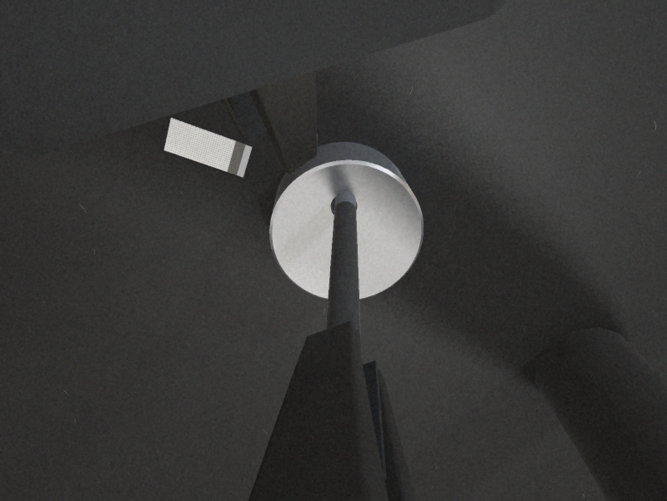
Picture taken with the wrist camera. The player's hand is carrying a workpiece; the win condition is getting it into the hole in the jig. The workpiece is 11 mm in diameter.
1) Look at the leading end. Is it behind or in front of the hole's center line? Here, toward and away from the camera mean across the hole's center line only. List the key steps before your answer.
Leading end at [345, 200], hole at [343, 206]
Gap along the axis ≈ 2.0 mm
Pushed straight in, it lands at [345, 198]
Its miss has a component of 7.3 px toward the viewer
Scale that way ≈ 1.75 px/mm
Offset = 7.3 / 1.75 = 4.2 mm
Answer: in front
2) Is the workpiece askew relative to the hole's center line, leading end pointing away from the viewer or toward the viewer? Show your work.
If it were straight, the workpiece would be seen about 20° from end-on
It's seen about 22° from end-on
Its tail end leans 22 - 20 = 2° away from the viewer, so its leading end points toward the viewer
Answer: toward
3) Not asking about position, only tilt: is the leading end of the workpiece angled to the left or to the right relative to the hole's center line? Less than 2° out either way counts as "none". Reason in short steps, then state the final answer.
Leading end at [345, 200]
50 mm back along its center line: [344, 244]
If it were straight, that would be at [353, 240]
The difference has a component of 9.5 px to the left
At about 2.33 px/mm, that's 9.5 / 2.33 = 4.1 mm
Its tail end leans asin(4.1 / 50) = 5° that way, so its leading end points to the right
Answer: right
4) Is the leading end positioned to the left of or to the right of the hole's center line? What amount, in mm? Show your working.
Leading end at [345, 200], hole at [343, 206]
Gap along the axis ≈ 2.0 mm
Pushed straight in, it lands at [345, 198]
Its miss has a component of 2.7 px to the right
Scale that way ≈ 1.86 px/mm
Offset = 2.7 / 1.86 = 1.5 mm
Answer: 1.5 mm right
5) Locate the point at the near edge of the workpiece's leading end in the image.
[344, 192]
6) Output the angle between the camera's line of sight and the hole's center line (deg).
21
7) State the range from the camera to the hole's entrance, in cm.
23.7 cm
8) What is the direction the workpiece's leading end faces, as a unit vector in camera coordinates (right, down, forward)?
[0.03, -0.48, 0.87]
